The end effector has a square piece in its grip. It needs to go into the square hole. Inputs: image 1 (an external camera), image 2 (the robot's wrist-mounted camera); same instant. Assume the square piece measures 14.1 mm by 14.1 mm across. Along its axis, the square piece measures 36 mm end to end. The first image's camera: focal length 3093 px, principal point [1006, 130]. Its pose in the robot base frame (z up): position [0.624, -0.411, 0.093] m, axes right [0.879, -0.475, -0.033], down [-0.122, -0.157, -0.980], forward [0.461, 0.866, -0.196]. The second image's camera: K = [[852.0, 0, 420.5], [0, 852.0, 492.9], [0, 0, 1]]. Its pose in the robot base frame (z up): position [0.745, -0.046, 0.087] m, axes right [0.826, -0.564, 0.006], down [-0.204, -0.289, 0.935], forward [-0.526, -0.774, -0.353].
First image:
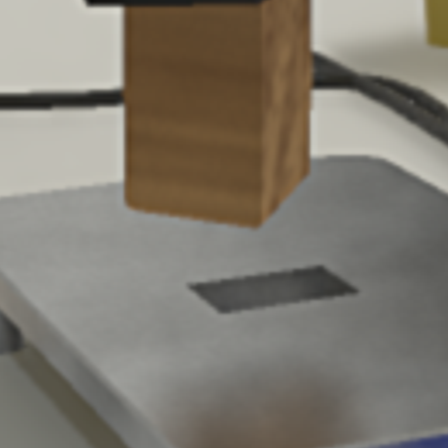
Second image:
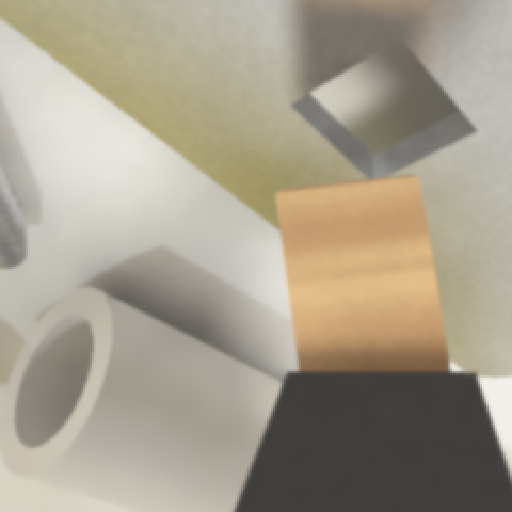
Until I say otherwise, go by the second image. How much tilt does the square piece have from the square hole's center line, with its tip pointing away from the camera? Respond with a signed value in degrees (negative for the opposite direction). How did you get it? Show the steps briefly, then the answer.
Tip at [349, 213]
10 mm back along its center line: [362, 302]
If it were straight, that would be at [346, 294]
The difference has a component of 9.4 px away from the camera
At about 5.53 px/mm, that's 9.4 / 5.53 = 1.7 mm
Its rear end leans asin(1.7 / 10) = 10° that way, so its tip points toward the camera
Final answer: -10

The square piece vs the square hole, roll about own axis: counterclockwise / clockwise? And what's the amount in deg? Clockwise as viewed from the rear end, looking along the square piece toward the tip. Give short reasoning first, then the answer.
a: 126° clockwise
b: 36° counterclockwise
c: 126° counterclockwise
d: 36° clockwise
Across its tip, its midline runs from [290, 220] to [407, 206]
Matched to the square hole, that would run from [304, 235] to [396, 189]
So it's rolled about 36° clockwise
Final answer: d

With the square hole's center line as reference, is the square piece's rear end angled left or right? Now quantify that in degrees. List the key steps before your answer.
Tip at [349, 213]
10 mm back along its center line: [362, 302]
If it were straight, that would be at [346, 294]
The difference has a component of 15.5 px right
At about 9.8 px/mm, that's 15.5 / 9.8 = 1.6 mm
Its rear end leans asin(1.6 / 10) = 9° that way, so its tip points left
Final answer: Right, 9°

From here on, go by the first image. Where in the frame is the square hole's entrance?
[272, 289]

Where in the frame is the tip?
[219, 196]

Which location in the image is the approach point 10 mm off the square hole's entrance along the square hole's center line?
[265, 193]

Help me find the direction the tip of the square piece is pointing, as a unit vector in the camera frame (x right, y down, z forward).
[-0.09, 0.92, 0.38]

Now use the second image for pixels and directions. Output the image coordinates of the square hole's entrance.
[385, 118]

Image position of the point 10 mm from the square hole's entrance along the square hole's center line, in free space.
[384, 194]

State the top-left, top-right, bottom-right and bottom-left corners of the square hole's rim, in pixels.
[289, 105], [401, 38], [478, 131], [373, 183]

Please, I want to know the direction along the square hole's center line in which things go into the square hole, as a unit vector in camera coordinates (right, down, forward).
[-0.01, -0.94, 0.35]

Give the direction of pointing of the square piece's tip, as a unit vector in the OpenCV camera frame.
[-0.15, -0.97, 0.17]

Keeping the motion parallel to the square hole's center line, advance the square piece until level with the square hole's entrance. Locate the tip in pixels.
[351, 136]

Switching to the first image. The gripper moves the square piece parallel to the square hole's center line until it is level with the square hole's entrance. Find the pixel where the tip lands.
[227, 295]

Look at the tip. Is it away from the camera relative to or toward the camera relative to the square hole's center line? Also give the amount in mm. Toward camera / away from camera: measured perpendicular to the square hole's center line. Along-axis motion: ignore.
Toward, 1.0 mm

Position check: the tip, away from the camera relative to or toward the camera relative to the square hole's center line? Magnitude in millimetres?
Toward, 1.0 mm
